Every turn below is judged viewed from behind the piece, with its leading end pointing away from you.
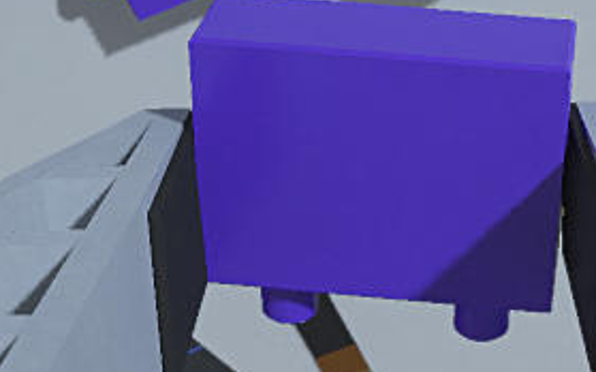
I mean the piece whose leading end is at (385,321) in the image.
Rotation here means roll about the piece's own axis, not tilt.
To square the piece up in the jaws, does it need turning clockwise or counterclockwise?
counterclockwise
